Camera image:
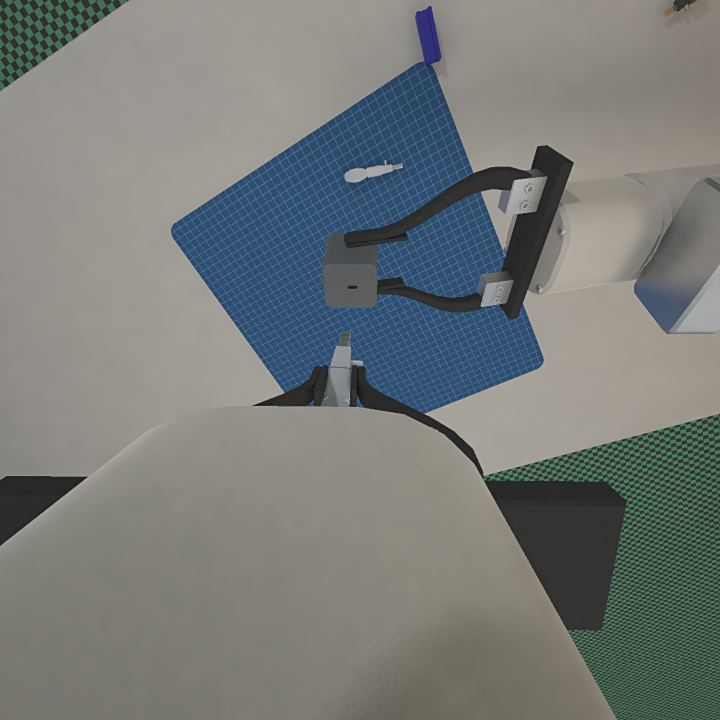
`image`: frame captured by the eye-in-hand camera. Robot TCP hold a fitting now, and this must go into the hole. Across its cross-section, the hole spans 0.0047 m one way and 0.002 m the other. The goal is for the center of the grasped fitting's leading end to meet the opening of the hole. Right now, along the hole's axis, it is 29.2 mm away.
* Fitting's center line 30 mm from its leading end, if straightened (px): [341, 387]
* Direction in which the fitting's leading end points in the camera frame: [0.07, -0.73, 0.68]
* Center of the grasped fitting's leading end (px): [345, 333]
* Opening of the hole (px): [352, 287]

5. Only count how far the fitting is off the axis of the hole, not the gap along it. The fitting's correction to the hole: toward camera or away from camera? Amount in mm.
Toward camera, 3 mm.

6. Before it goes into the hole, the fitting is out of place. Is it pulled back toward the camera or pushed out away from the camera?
Pushed out
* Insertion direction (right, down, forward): [0.03, -0.73, 0.68]

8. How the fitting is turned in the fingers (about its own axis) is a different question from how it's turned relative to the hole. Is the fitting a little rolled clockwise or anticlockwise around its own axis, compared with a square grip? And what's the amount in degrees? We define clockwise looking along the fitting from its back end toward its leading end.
Unclear from this view: somewhere between 12 degrees clockwise and 19 degrees anticlockwise. A closer look or another angle would help.
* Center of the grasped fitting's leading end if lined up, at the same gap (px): [349, 328]

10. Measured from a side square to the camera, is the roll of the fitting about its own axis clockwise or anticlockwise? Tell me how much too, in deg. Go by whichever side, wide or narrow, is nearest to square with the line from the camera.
Hard to tell from this view: somewhere between 14 degrees clockwise and 17 degrees anticlockwise. I'd look again from closer, or from another side.

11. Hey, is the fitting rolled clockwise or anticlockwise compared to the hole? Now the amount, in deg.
Unclear from this view: probably between 5 degrees clockwise and 26 degrees anticlockwise. A closer look or another angle would help.
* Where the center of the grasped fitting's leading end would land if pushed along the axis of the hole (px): [349, 292]
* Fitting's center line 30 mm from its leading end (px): [338, 387]
